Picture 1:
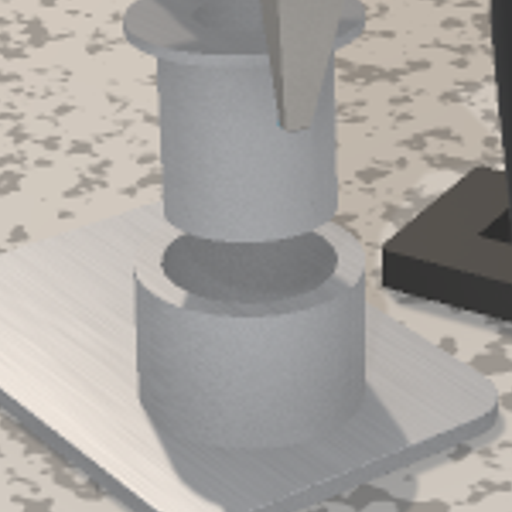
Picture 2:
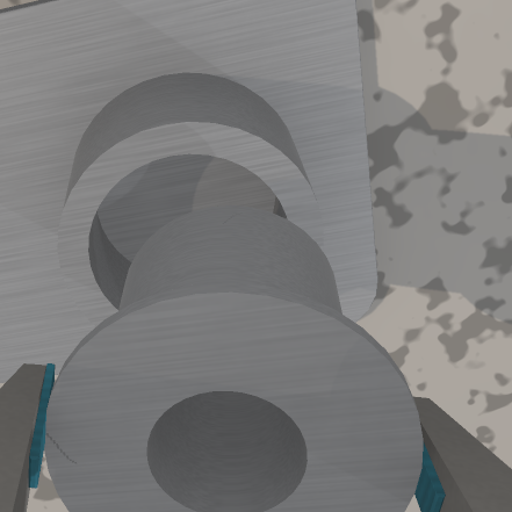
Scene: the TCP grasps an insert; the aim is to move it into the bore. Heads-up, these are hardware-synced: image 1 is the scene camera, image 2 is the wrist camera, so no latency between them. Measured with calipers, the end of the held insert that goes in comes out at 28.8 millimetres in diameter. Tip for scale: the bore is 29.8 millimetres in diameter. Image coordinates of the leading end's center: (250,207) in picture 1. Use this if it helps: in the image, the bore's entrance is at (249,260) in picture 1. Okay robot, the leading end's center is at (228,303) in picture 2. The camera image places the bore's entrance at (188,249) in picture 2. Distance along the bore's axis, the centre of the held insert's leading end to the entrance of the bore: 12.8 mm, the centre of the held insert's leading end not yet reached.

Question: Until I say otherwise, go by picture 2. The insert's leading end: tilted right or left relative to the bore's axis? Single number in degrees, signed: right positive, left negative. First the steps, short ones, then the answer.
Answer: Leading end at (228,303)
30 mm back along its center line: (226,434)
If it were straight, that would be at (247,439)
The difference has a component of 20.7 px left
At about 9.4 px/mm, that's 20.7 / 9.4 = 2.2 mm
Its rear end leans asin(2.2 / 30) = 4° that way, so its leading end points right
=> 4
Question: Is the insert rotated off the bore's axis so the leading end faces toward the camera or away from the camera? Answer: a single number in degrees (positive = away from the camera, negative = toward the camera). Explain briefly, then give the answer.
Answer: Leading end at (228,303)
30 mm back along its center line: (226,434)
If it were straight, that would be at (247,439)
The difference has a component of 5.7 px toward the camera
At about 7.37 px/mm, that's 5.7 / 7.37 = 0.8 mm
Its rear end leans asin(0.8 / 30) = 2° that way, so its leading end points away from the camera
=> 2
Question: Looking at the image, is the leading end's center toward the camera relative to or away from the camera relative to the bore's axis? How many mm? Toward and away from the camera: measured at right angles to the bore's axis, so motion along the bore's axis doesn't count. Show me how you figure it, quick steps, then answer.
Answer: Picture 2: leading end at (228,303), bore at (188,249)
Picture 1: leading end at (250,207), bore at (249,260)
Let g be the gap along the axis, d the offset away from picture 2's camera, and s the offset to the right in picture 2
s ≈ 4.8 mm
In picture 2 it looks 7.8 mm out along the axis: 0.44 g + 0.9 d - 0.04 s = 7.8
In picture 1 it looks 8.7 mm out along the axis: 0.88 g - 0.25 d - 0.4 s = 8.7
Solving: g = 12.8 mm, d = 2.6 mm
=> 2.6 mm away
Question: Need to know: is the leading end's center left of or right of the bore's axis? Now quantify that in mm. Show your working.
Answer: Leading end at (228,303), bore at (188,249)
Gap along the axis ≈ 12.8 mm
Pushed straight in, it lands at (222,261)
Its miss has a component of 32.6 px right
Scale that way ≈ 6.81 px/mm
Offset = 32.6 / 6.81 = 4.8 mm
=> 4.8 mm right
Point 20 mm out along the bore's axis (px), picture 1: (247,153)
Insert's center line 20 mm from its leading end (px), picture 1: (246,93)
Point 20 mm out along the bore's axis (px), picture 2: (193,317)
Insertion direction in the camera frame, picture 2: [0.09, -0.50, 0.86]
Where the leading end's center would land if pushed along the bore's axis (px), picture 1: (251,275)
